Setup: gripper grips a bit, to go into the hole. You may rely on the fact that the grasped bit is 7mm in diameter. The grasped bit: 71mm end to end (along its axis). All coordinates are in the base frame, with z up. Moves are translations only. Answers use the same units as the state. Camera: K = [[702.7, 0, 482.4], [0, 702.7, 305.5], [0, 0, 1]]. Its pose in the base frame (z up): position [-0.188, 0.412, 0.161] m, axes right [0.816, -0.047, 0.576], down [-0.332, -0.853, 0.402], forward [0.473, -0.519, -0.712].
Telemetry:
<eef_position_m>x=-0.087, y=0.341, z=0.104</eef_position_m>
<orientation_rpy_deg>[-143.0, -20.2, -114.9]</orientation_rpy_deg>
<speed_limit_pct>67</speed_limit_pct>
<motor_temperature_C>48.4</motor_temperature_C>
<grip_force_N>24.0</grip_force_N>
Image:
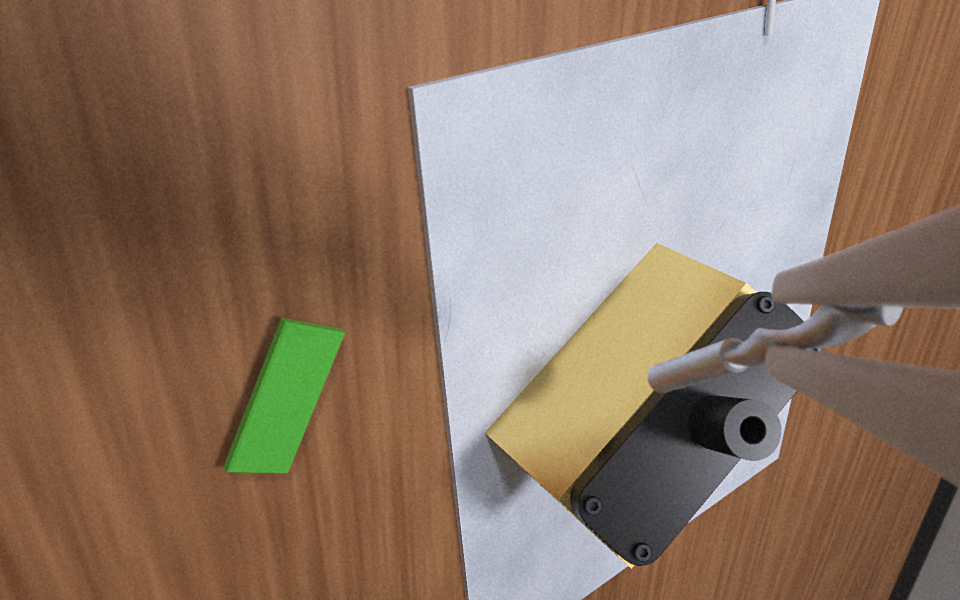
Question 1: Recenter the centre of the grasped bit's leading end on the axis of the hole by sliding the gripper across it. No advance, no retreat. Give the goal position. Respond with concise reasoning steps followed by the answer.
Now at x=-0.087, y=0.341, z=0.104
Move by x=0.026, y=-0.017, z=0.025
x: -0.087 + 0.026 = -0.061
y: 0.341 - 0.017 = 0.324
z: 0.104 + 0.025 = 0.129
Final answer: x=-0.061, y=0.324, z=0.129
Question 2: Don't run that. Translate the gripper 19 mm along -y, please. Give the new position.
x=-0.087, y=0.322, z=0.104
